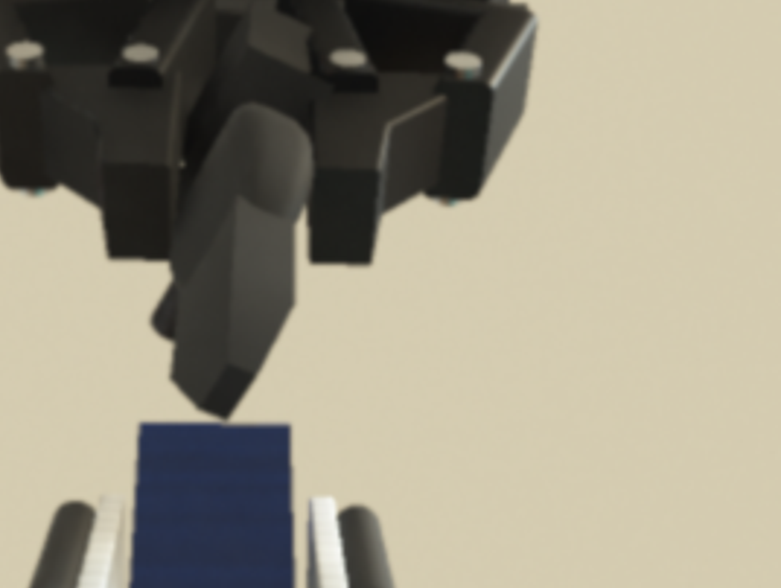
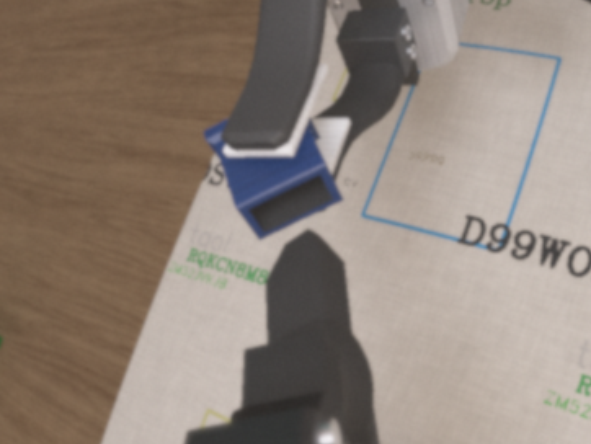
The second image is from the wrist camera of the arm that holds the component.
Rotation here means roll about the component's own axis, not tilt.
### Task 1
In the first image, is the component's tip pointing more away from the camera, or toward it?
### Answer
Toward
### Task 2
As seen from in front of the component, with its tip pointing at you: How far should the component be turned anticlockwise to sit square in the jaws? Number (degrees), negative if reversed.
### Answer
+26
